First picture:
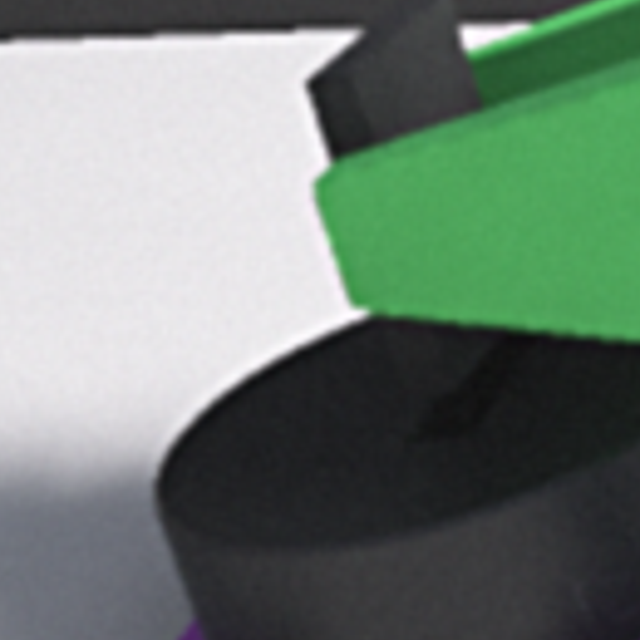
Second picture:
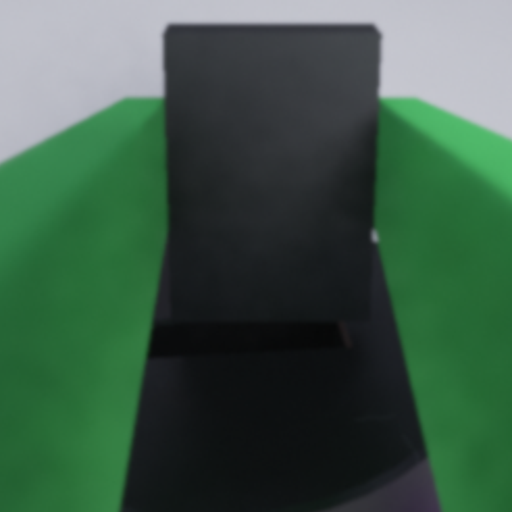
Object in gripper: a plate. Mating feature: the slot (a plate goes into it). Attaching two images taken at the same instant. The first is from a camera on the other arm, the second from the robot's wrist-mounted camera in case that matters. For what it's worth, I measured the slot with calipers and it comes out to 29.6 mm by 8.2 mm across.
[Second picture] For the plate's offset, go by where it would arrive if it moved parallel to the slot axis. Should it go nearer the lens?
Yes

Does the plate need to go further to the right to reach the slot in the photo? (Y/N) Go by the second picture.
N

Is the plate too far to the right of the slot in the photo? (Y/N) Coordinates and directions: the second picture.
Y

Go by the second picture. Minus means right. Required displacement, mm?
4.2 mm

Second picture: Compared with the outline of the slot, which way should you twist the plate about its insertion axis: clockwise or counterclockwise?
Twist it counterclockwise.
